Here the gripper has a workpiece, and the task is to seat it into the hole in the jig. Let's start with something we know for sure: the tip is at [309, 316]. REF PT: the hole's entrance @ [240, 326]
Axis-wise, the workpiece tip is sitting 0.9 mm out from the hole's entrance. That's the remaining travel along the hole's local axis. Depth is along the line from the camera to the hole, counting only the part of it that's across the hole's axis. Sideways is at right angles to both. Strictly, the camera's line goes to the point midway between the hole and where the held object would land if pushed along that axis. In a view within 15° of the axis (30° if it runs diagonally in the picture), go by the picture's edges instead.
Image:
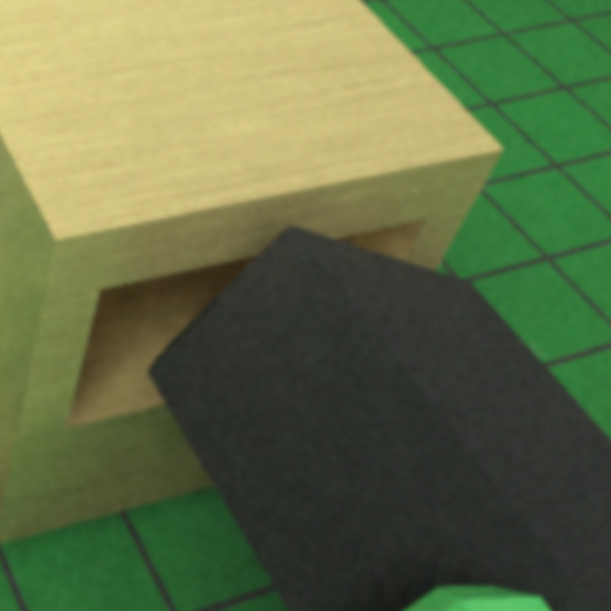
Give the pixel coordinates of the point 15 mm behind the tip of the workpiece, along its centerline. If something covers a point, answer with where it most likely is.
[395, 430]
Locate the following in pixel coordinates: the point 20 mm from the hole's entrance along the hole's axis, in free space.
[342, 489]
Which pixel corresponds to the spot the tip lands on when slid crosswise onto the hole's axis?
[244, 333]
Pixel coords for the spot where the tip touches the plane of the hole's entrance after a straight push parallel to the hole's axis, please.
[305, 309]
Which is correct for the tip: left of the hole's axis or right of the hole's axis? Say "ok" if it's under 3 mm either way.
Right
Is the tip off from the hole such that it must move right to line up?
No
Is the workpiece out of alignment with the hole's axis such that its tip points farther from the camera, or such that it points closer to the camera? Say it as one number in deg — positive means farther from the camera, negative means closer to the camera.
-1.3
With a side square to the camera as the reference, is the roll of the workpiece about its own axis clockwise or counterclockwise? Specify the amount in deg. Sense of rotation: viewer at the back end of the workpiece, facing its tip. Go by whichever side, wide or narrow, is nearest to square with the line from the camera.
21.5° counterclockwise
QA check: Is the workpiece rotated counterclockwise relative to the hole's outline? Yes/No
No
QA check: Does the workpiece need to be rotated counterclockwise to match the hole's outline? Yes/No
Yes
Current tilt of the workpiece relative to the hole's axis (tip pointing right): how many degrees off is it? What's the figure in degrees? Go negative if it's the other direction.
-2.0
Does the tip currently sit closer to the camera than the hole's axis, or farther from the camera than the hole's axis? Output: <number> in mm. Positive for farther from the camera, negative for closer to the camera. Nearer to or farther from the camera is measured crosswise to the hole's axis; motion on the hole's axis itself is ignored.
4.0
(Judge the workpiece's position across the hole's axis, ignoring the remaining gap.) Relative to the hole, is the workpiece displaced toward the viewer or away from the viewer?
Away from the viewer
